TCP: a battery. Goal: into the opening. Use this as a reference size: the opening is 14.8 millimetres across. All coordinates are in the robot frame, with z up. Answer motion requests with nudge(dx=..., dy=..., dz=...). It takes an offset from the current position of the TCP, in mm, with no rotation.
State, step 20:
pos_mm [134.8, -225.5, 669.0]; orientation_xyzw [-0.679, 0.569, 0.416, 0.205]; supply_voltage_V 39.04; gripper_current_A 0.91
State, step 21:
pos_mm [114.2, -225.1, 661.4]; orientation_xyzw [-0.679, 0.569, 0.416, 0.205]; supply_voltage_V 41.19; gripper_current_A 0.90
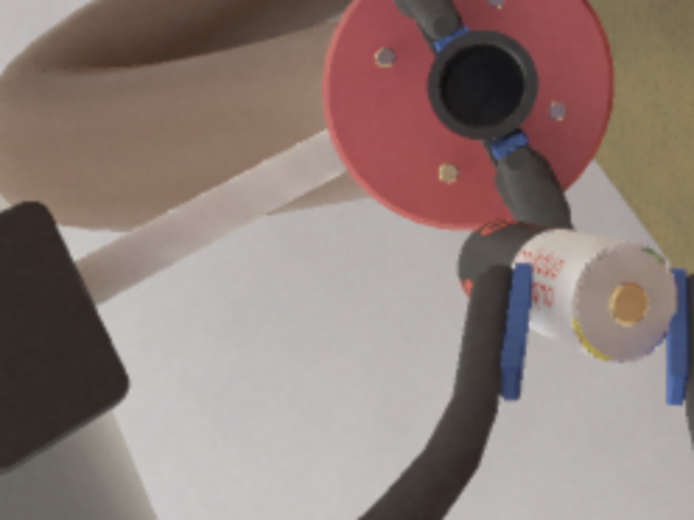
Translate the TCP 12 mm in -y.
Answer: nudge(dx=0.0, dy=-12.0, dz=0.0)

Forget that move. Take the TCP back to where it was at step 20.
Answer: nudge(dx=20.6, dy=-0.4, dz=7.6)
